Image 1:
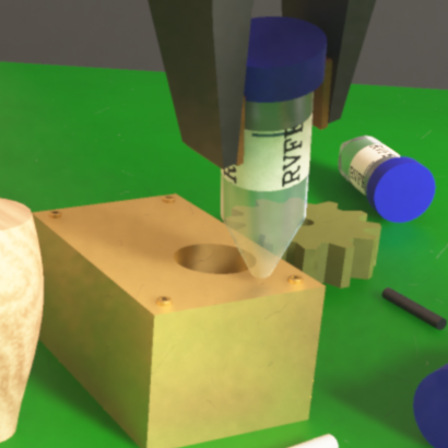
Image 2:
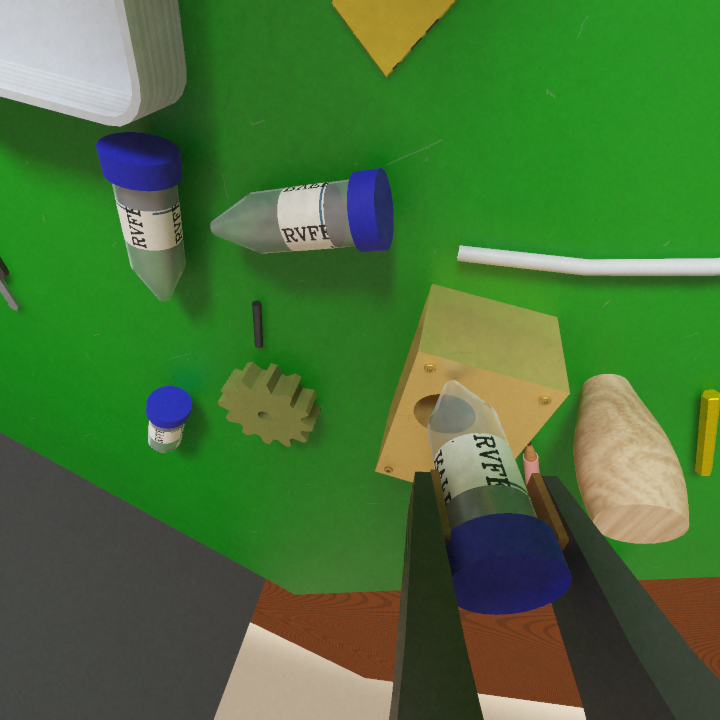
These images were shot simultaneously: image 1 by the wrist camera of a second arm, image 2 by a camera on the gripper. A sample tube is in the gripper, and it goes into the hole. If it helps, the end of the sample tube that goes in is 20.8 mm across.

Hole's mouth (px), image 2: (443, 414)
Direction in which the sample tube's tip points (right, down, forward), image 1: [0.11, 0.76, 0.64]
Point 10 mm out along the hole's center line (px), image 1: (217, 224)
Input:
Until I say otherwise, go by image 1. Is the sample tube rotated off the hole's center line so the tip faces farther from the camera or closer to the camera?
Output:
Farther
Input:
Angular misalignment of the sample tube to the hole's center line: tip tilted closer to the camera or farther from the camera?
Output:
Farther
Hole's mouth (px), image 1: (214, 258)
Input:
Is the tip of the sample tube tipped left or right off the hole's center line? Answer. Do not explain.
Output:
Right
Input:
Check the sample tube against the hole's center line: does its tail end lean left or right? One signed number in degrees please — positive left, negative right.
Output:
3
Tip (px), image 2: (451, 386)
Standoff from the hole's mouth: 0.27 cm
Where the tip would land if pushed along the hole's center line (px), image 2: (452, 380)
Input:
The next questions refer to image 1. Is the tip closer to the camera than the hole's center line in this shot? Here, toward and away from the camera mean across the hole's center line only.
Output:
Yes
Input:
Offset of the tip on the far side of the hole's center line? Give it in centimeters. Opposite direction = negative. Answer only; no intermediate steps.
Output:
-1.40
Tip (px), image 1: (261, 272)
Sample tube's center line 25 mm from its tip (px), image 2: (467, 441)
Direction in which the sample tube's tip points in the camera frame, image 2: [0.01, -0.58, 0.82]
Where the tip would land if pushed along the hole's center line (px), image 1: (260, 281)
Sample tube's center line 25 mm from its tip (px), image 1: (263, 191)
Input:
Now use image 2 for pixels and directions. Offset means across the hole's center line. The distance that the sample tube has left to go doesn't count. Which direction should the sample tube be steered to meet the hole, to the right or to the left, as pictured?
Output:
It should be steered to the left.
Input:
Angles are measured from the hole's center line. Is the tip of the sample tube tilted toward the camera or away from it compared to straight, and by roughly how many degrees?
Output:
Away from the camera, 9°
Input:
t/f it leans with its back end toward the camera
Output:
true
